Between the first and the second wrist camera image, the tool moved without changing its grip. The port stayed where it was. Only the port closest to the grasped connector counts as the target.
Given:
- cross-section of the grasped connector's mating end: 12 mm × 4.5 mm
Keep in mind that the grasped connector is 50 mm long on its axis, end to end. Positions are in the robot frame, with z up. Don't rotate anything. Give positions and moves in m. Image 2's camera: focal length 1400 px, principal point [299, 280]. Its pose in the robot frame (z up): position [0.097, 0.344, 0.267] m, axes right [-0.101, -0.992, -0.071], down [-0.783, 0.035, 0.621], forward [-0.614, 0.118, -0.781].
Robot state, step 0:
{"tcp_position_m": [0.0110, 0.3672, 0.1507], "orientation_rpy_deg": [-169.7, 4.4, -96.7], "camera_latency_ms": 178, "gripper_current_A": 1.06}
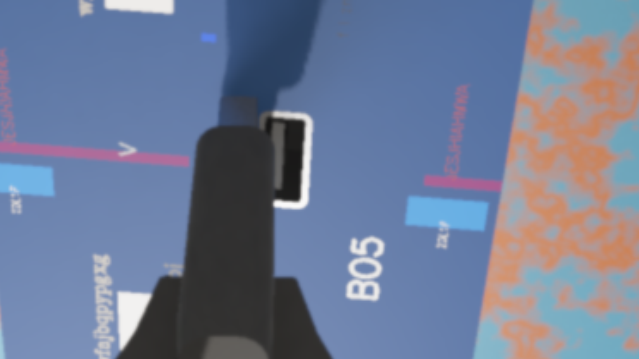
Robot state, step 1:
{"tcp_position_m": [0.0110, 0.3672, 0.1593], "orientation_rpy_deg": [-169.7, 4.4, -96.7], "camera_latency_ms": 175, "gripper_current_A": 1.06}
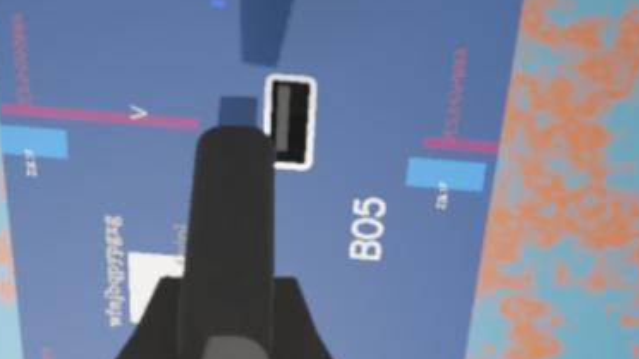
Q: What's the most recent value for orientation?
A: [-169.7, 4.4, -96.7]
